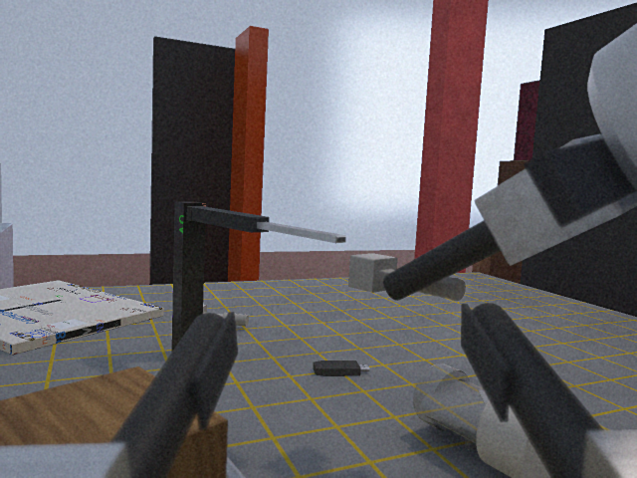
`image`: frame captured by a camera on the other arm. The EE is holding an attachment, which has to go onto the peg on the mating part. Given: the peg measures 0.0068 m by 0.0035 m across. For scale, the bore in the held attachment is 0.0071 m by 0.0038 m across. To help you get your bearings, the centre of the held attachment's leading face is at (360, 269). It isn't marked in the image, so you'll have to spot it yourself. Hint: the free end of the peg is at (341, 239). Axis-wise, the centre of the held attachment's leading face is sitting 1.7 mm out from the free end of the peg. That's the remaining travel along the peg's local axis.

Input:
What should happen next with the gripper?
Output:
Swing the attachment's rear end 4 deg to the near side, pivoting on its leading end. Move the attachment 12.4 mm toward the top of the picture and 15.8 mm to the near side. Then push it straight on.
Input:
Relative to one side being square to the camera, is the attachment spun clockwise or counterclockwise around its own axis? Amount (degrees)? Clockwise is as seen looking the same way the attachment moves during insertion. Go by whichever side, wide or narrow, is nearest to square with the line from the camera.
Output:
Counterclockwise, 12 deg
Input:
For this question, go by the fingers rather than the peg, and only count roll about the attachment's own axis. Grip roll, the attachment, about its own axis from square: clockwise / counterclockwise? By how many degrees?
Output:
Clockwise, 11 deg
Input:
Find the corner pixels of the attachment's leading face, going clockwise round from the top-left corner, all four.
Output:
(350, 255), (373, 253), (371, 283), (347, 286)
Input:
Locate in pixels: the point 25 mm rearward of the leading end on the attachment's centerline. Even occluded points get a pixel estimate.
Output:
(403, 278)
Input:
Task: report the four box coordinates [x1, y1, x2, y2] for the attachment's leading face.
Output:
[347, 253, 373, 286]
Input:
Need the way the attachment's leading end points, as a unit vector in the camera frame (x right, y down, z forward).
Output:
[-0.74, -0.12, 0.67]
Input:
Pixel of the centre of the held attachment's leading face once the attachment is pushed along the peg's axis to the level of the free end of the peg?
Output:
(358, 269)
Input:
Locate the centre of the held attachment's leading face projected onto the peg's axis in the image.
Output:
(344, 239)
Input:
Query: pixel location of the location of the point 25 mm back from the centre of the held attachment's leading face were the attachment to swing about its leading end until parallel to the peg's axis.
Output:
(401, 278)
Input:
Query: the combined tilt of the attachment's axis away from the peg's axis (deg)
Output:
5 deg
